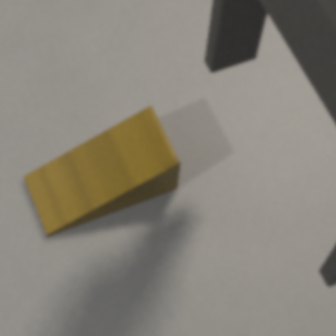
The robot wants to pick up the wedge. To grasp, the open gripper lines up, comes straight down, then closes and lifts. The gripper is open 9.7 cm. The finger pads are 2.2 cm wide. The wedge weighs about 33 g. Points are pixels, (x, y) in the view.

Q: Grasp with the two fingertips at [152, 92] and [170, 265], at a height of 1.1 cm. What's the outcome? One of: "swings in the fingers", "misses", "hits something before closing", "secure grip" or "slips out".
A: secure grip
